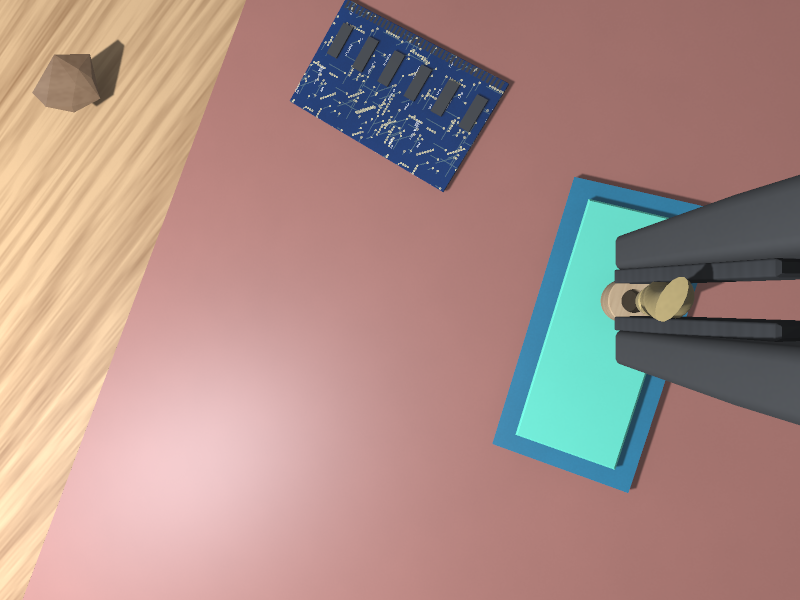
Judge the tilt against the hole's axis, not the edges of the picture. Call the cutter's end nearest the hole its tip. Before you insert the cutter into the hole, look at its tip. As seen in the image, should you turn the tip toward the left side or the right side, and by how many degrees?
The left side, 8 degrees
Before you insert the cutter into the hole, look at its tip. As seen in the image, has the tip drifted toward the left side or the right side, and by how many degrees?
The right side, 8 degrees
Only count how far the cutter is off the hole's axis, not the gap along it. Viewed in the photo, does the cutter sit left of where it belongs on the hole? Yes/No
Yes
